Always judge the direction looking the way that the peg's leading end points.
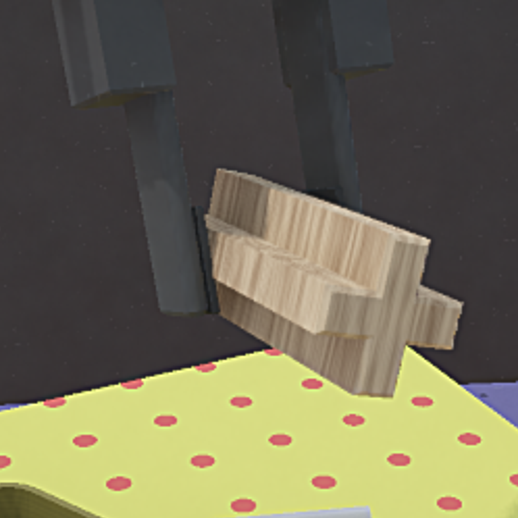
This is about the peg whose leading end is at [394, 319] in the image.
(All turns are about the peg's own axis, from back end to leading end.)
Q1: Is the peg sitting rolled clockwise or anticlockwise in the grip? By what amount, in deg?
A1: anticlockwise, 17°
